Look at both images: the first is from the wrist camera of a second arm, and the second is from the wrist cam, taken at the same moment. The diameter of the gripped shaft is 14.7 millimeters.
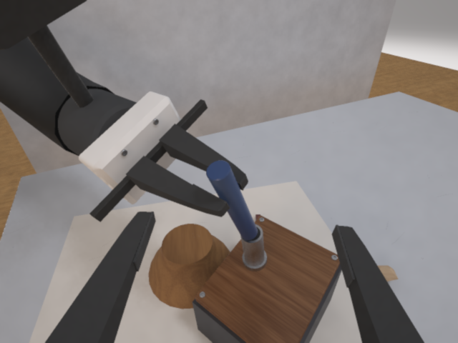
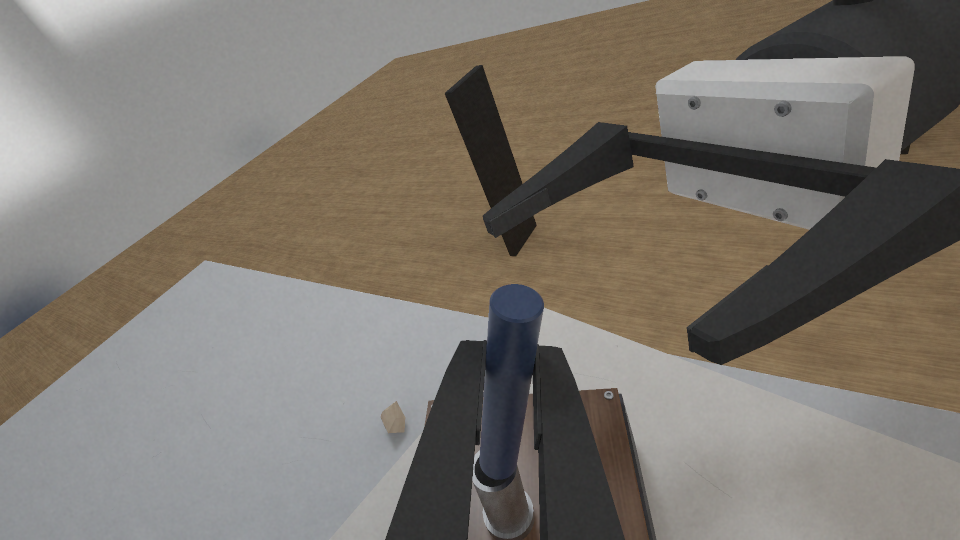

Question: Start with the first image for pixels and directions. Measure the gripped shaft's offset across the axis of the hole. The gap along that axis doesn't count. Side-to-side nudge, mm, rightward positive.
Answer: 2.0 mm

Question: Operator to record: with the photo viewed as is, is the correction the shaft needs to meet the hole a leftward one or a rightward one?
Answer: Rightward

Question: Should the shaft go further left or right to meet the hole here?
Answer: right

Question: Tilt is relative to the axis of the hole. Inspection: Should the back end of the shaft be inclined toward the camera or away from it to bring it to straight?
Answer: The back end should be inclined 9.1° away from the camera.

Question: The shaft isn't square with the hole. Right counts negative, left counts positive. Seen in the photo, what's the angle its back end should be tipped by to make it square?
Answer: -8.4°

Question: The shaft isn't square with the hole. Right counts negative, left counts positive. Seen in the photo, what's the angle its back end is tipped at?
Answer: 8.4°

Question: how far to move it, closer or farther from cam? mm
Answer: farther, 2.0 mm

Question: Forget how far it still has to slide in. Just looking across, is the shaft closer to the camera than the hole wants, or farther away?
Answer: closer

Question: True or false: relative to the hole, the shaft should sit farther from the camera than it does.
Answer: True
